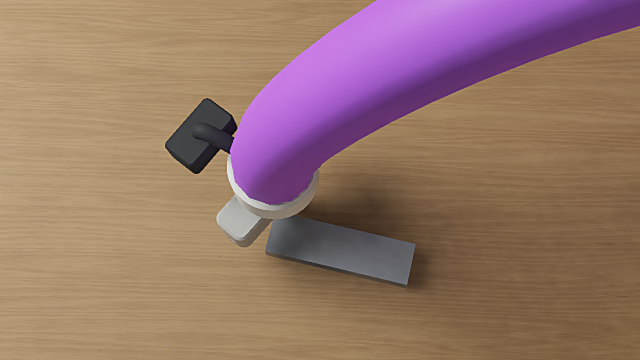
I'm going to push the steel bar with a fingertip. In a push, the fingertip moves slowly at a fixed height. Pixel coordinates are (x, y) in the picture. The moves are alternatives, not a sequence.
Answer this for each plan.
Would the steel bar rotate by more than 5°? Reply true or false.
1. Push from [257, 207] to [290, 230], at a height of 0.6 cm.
false
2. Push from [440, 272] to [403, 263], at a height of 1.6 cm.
false
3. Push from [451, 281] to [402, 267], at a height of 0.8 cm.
false
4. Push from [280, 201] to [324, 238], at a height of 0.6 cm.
true
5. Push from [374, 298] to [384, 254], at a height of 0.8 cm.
true
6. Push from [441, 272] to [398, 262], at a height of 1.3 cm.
false
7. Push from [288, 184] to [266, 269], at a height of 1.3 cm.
true
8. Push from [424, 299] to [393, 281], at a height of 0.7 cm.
false
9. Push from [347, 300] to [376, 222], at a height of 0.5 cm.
true
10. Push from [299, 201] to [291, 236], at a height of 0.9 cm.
true
